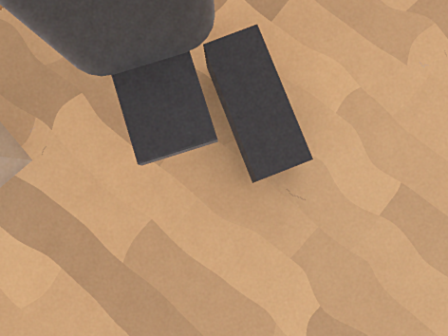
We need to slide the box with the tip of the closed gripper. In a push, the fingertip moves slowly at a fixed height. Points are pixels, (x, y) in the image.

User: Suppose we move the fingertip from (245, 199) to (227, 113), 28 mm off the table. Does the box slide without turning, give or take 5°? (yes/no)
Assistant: yes
